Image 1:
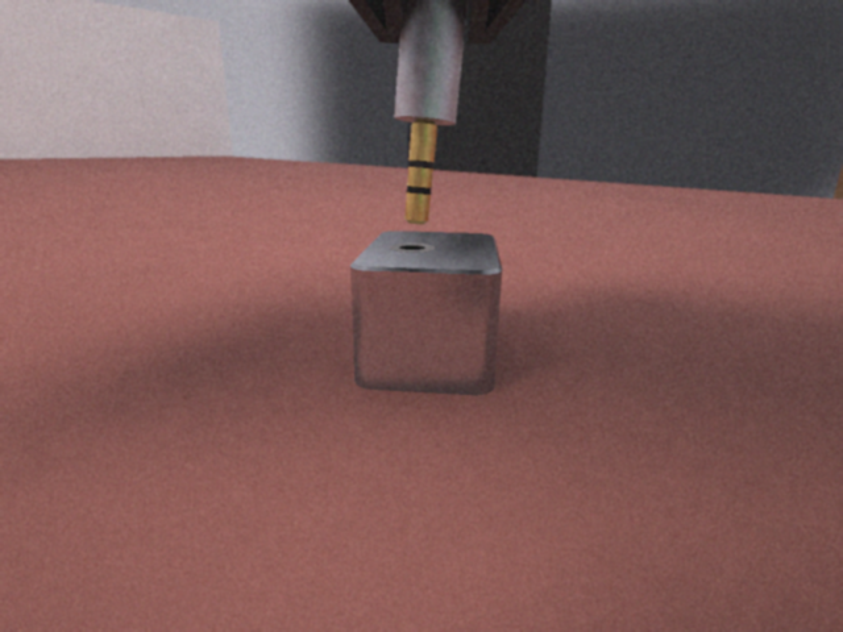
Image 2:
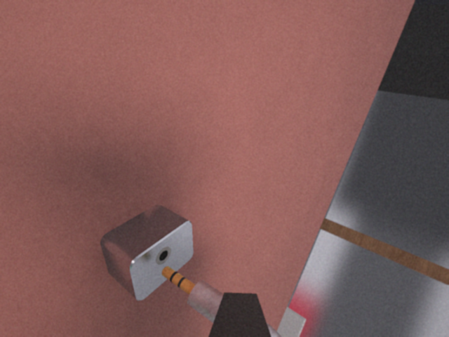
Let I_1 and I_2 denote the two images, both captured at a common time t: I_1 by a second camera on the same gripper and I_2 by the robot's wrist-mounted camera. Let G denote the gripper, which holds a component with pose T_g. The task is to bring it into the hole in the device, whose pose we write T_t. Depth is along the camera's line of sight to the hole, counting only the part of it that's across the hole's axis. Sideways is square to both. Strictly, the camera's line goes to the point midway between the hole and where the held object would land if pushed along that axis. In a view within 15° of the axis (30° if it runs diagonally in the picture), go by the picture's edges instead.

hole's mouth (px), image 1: (412, 247)
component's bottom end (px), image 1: (416, 223)
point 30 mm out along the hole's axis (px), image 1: (413, 27)
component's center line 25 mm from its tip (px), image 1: (432, 31)
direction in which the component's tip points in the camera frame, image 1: [-0.09, 0.96, 0.27]
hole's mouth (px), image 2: (163, 255)
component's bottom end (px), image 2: (164, 269)
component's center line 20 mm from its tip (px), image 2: (211, 302)
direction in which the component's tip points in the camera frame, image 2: [-0.83, -0.34, 0.44]
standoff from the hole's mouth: 4 mm
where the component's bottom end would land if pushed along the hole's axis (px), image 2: (156, 263)
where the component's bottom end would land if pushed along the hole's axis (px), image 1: (416, 253)

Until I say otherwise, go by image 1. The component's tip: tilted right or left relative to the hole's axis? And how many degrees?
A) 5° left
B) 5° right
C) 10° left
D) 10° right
A

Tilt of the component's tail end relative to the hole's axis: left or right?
right

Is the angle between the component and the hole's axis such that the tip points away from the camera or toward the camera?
toward

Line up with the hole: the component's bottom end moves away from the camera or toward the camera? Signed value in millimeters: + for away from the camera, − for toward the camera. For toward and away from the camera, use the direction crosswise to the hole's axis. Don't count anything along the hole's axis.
+4

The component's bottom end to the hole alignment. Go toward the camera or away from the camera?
away

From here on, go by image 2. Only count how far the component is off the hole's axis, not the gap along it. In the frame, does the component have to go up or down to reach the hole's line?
It has to go up in the frame.

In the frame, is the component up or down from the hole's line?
It's down from the line in the frame.
